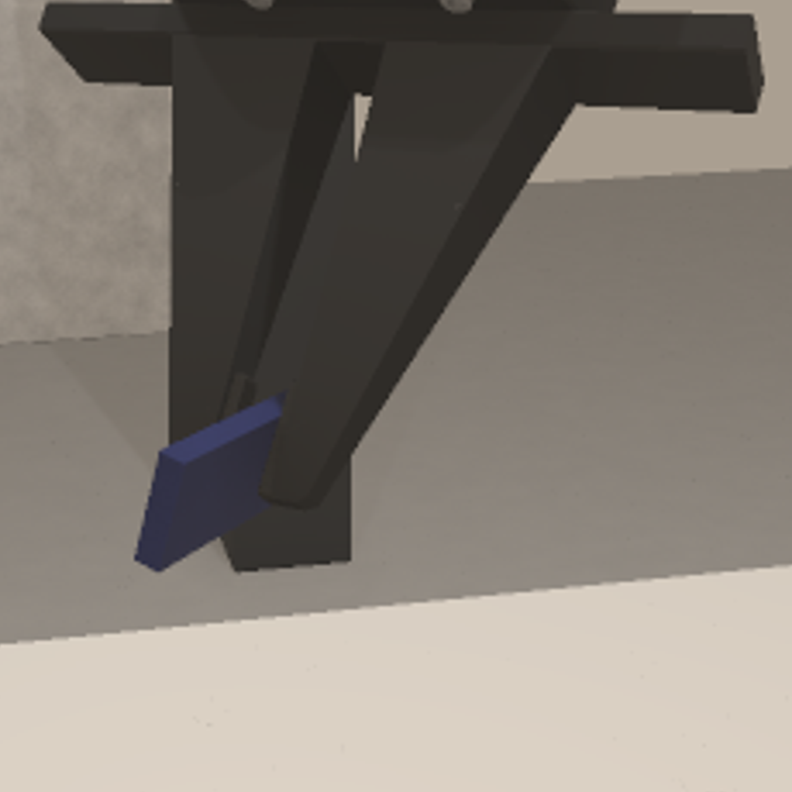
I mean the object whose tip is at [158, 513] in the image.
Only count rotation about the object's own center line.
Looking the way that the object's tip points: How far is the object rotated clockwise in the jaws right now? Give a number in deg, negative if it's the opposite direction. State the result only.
-16
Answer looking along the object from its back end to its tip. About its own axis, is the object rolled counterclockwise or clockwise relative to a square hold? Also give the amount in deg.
16° counterclockwise
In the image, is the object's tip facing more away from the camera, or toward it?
toward
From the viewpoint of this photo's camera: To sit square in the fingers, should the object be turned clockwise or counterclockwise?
counterclockwise
